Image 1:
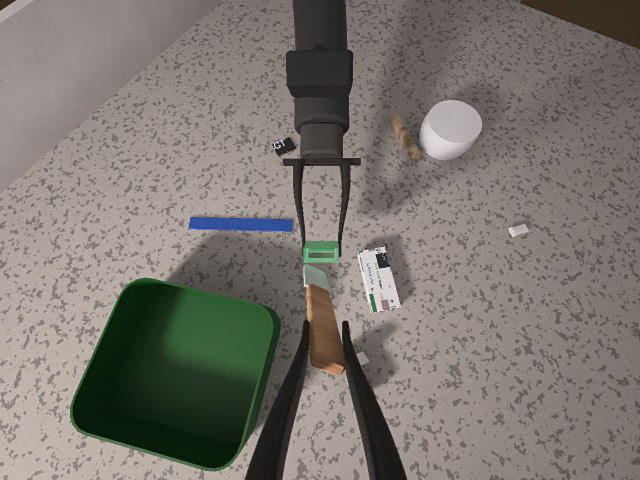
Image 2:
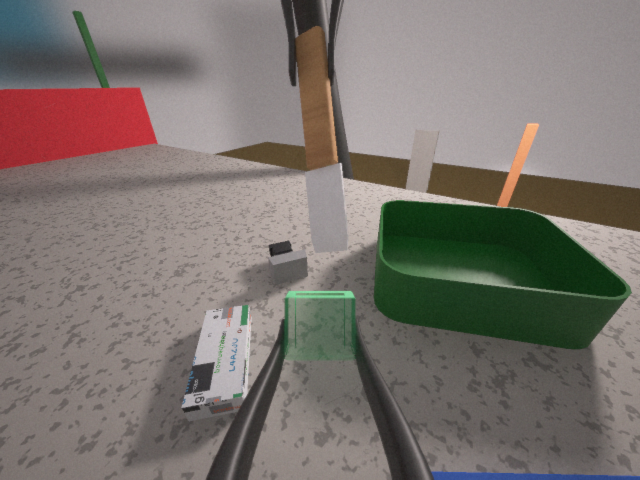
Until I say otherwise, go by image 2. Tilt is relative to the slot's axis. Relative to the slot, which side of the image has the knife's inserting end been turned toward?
Right
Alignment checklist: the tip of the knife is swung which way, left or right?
right
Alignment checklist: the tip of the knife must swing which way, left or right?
left
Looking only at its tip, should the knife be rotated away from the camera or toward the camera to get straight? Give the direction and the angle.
Away from the camera, 3°
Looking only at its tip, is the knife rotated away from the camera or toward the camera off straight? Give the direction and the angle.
Toward the camera, 3°
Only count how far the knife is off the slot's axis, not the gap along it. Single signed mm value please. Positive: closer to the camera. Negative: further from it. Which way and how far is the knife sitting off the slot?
-6.7
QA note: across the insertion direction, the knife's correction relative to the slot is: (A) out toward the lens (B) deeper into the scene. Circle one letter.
A
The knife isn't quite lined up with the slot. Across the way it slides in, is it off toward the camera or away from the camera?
away
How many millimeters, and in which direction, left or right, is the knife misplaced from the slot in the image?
6.2 mm, right
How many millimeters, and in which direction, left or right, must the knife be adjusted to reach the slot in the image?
6.2 mm, left
